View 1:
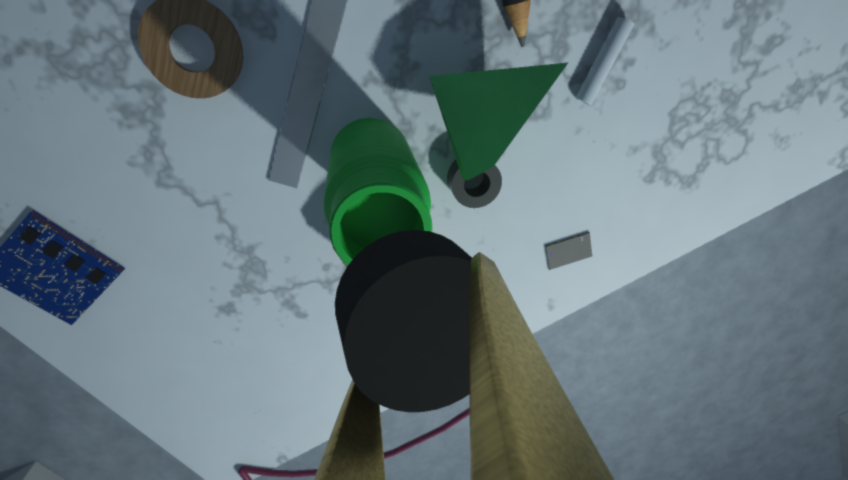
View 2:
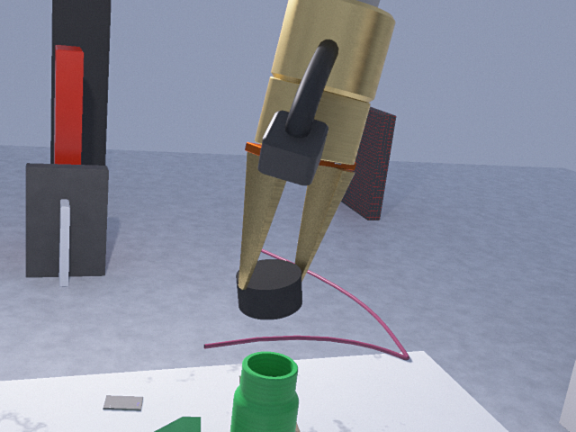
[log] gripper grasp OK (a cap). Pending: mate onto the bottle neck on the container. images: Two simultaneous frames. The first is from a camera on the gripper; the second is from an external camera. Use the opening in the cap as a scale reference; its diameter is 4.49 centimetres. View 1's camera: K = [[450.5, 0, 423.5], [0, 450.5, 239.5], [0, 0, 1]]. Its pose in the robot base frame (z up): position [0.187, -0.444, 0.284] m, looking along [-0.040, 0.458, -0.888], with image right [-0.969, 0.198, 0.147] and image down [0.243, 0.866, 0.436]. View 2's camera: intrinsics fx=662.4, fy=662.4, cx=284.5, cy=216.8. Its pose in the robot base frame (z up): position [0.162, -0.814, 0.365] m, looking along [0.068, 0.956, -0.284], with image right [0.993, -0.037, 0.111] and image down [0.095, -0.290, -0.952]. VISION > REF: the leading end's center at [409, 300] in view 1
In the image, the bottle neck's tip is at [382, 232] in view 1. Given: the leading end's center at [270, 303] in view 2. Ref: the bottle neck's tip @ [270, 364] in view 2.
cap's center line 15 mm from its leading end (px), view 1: [422, 321]
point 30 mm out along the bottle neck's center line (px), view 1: [387, 267]
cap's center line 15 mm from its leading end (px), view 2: [269, 285]
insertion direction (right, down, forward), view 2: [-0.11, 0.95, 0.28]
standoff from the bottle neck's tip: 49.5 mm
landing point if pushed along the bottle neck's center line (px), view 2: [263, 362]
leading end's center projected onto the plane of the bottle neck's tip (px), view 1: [395, 235]
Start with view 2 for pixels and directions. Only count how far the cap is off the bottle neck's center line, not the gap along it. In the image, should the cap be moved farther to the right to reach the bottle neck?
Yes
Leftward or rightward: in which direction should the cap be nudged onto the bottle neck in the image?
Rightward
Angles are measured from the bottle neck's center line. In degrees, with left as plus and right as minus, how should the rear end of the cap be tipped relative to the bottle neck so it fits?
-9.0°
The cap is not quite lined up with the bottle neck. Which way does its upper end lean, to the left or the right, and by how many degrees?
To the left, 9.0°
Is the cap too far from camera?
Yes
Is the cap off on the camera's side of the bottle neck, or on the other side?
the other side
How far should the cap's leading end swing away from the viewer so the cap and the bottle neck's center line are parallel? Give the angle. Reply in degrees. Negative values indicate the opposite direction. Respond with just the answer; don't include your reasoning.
-6.7
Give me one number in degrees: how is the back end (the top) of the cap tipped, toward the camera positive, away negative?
+6.7°
